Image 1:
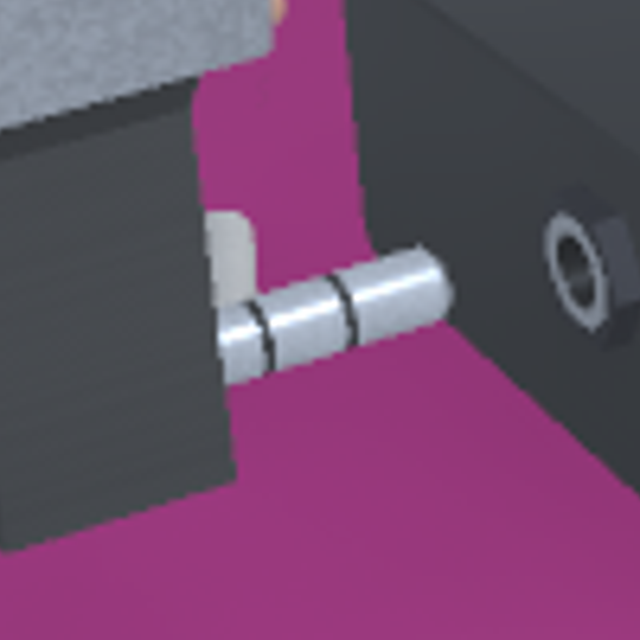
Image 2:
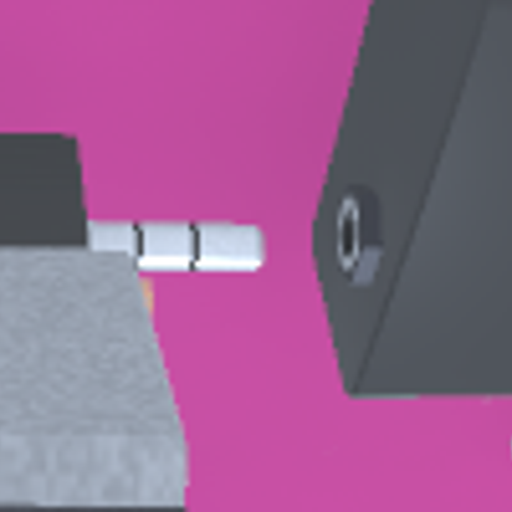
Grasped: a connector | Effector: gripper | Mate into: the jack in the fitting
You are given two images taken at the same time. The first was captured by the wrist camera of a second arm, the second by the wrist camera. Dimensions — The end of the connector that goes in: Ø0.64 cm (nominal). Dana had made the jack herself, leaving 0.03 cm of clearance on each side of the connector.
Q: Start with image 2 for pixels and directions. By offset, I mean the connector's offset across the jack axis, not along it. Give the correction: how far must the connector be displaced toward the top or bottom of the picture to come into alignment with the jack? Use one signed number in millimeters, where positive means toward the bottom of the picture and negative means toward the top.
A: -2.2 mm

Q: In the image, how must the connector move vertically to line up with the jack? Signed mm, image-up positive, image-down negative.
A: +2.2 mm

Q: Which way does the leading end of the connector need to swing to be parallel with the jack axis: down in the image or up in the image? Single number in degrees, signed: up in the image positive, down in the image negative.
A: 0

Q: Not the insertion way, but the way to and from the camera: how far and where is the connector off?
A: 2.2 mm too close to the camera

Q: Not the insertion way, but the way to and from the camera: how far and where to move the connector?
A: 2.2 mm farther from the camera
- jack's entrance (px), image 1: (576, 271)
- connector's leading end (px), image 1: (438, 280)
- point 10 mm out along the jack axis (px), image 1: (472, 303)
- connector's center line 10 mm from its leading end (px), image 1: (330, 313)
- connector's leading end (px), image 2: (260, 248)
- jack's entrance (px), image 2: (348, 233)
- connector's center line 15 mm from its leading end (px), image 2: (150, 246)
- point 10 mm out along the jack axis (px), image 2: (278, 231)
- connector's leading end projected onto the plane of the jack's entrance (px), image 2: (352, 249)
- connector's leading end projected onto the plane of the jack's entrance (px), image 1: (574, 239)
